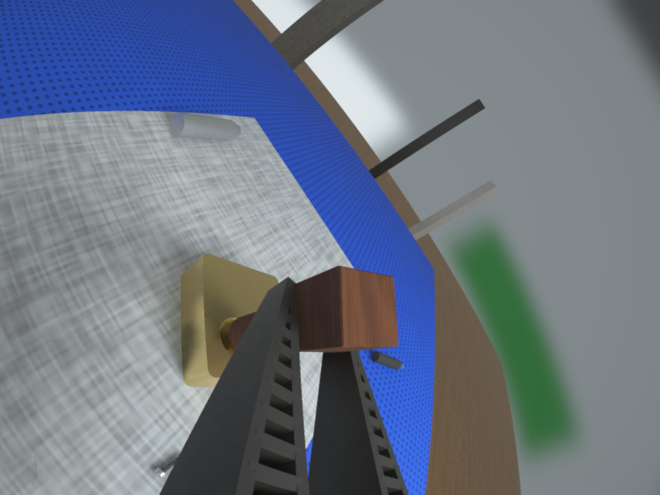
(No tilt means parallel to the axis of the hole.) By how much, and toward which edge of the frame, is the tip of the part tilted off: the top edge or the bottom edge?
6° toward the top edge
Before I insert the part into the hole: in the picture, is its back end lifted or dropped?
Dropped
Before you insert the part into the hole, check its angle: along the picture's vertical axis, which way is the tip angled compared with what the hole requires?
Up
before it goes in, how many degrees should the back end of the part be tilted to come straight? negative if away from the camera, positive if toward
-21°
